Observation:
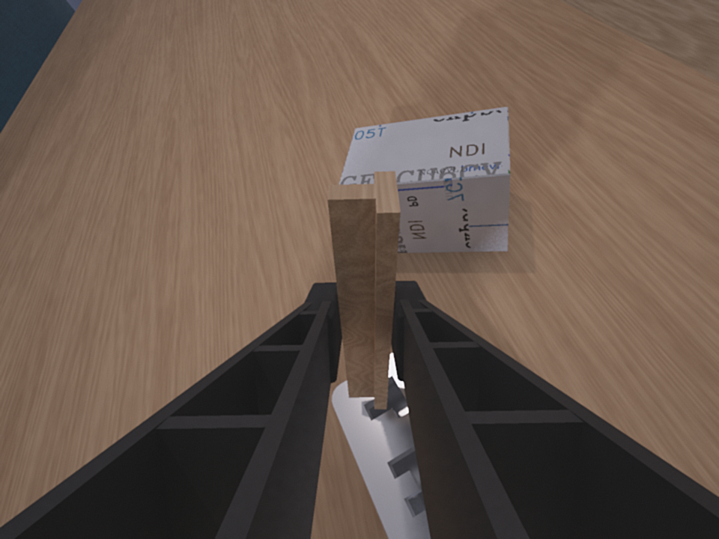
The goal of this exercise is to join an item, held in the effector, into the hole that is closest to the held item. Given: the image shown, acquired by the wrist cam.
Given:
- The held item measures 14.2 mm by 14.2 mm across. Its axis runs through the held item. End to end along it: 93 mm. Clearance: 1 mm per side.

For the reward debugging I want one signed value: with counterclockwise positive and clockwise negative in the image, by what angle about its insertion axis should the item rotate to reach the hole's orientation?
24°
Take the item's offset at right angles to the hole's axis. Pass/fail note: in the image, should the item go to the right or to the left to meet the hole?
To the right
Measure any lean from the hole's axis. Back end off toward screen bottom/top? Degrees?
Toward screen top, 8°
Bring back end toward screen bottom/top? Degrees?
Toward screen bottom, 8°
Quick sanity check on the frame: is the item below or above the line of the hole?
Above
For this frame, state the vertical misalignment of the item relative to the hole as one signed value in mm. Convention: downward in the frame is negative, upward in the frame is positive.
+2 mm
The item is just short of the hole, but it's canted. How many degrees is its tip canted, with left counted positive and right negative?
+15°
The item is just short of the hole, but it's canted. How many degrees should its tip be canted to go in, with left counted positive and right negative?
-15°
